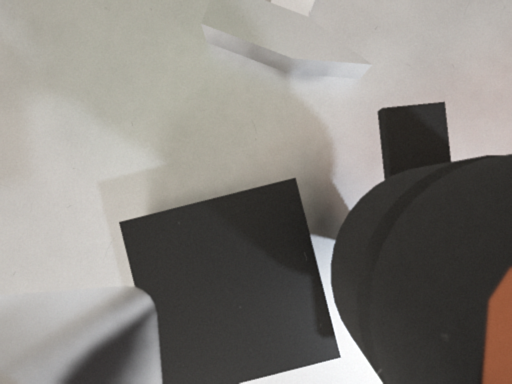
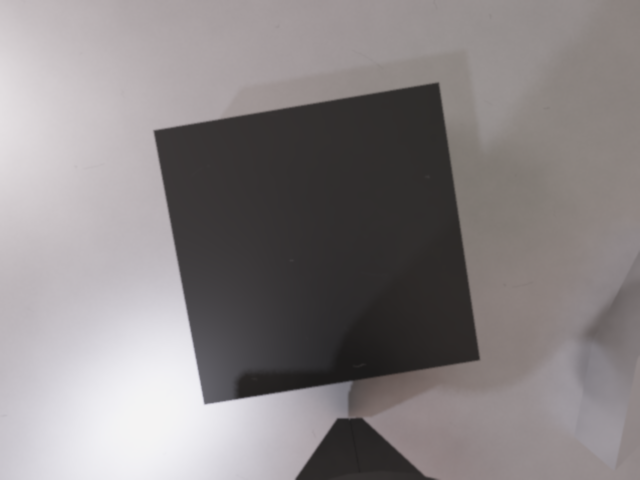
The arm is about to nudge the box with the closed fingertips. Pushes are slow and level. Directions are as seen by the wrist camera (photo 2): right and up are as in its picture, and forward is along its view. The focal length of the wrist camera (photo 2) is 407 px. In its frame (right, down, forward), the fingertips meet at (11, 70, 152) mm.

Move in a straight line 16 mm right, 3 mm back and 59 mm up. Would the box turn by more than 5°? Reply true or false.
true
